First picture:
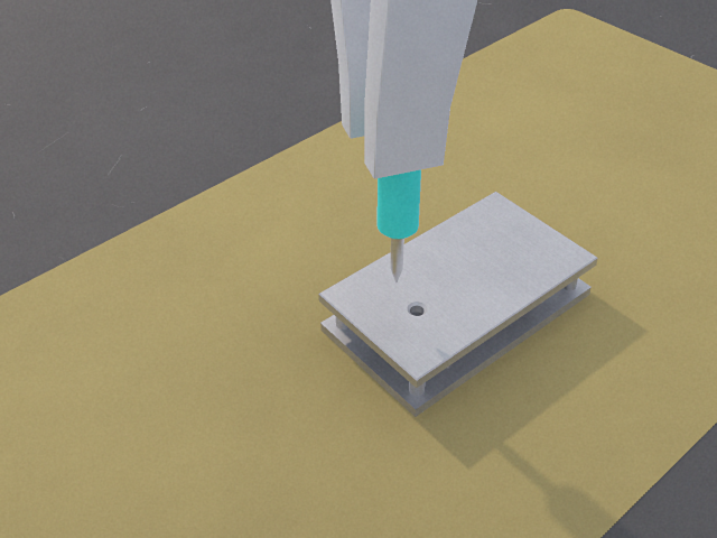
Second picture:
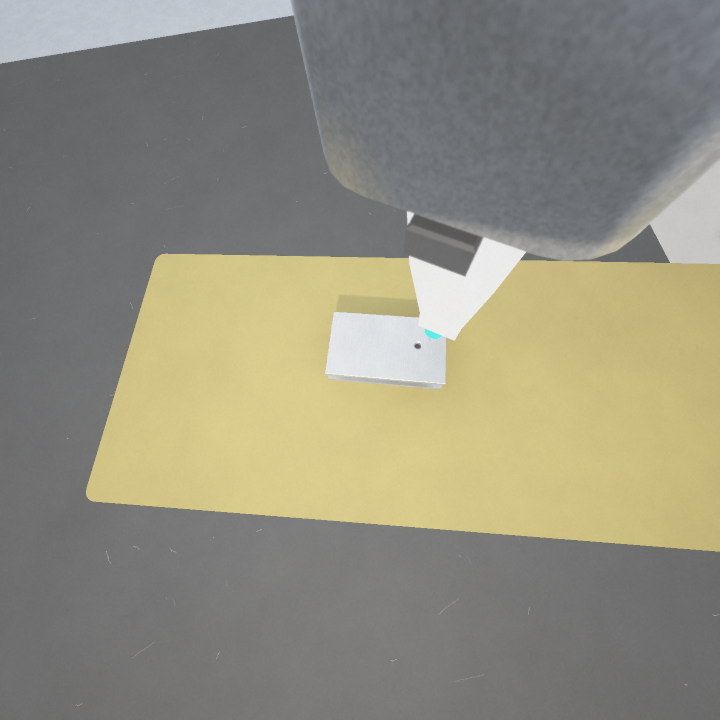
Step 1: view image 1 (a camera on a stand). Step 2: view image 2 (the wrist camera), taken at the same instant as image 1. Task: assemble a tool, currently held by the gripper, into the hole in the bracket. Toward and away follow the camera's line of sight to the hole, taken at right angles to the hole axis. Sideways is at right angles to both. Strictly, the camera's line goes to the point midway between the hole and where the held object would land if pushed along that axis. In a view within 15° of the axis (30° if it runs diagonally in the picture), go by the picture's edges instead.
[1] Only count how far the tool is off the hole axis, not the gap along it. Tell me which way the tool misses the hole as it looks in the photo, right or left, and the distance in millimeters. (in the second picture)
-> Right, 7.2 millimeters

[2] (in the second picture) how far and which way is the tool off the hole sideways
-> 7.2 mm right

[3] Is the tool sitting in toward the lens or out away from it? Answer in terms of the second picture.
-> in

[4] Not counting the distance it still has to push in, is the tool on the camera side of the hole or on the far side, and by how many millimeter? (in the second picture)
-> On the camera side, 0.8 mm.
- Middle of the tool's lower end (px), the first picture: (396, 282)
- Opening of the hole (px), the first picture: (417, 308)
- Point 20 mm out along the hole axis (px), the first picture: (418, 263)
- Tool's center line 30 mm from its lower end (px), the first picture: (398, 204)
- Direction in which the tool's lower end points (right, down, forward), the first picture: [0.01, 0.75, 0.66]
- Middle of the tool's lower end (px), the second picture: (430, 342)
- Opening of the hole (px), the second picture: (417, 345)
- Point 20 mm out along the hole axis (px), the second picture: (421, 334)
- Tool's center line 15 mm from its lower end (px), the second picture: (433, 334)
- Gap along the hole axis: 14.2 mm
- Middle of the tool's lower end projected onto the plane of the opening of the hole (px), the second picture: (427, 349)
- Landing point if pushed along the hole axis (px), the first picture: (395, 313)
